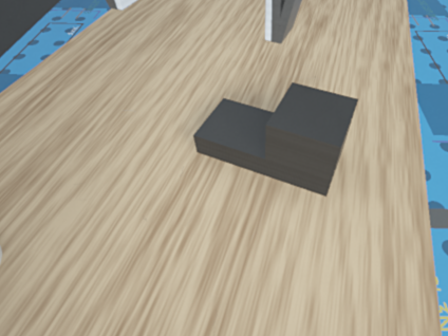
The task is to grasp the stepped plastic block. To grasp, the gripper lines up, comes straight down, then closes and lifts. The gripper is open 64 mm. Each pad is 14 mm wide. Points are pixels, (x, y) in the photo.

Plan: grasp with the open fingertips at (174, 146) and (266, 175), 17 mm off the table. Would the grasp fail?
Yes.
